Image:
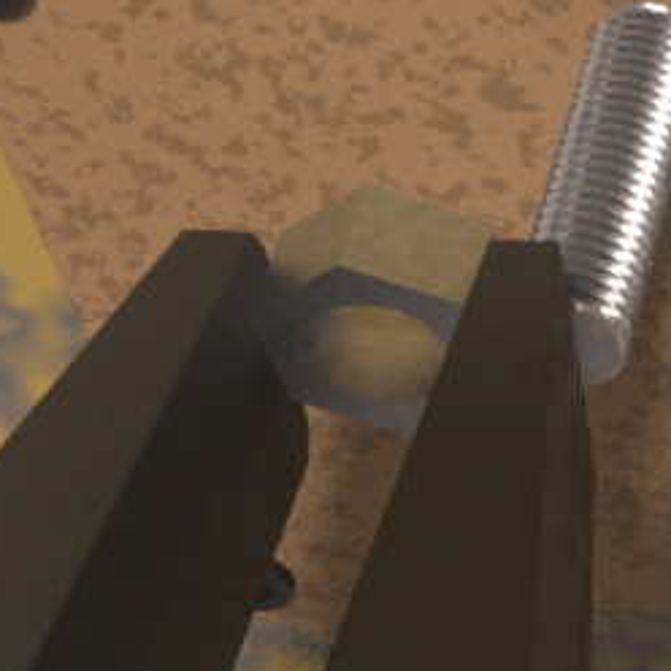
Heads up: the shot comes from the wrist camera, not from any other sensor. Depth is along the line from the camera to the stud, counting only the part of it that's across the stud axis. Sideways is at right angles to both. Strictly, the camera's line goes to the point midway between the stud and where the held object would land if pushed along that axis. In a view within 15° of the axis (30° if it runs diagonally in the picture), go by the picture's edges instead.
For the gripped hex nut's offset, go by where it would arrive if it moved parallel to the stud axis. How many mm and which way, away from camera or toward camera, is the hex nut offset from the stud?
6 mm toward the camera.

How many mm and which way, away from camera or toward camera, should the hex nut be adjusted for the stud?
6 mm away from the camera.

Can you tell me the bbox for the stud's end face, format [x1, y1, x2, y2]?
[500, 302, 624, 391]

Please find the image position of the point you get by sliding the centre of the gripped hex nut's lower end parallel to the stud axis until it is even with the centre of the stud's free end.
(419, 232)

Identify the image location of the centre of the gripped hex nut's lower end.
(406, 268)

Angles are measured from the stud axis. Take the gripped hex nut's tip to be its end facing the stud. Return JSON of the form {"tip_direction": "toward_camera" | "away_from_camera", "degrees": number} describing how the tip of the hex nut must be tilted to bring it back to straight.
{"tip_direction": "away_from_camera", "degrees": 4}

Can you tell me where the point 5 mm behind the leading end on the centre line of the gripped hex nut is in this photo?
(385, 331)

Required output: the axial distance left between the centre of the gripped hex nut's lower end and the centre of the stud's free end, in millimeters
3 mm

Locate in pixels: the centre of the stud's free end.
(562, 347)
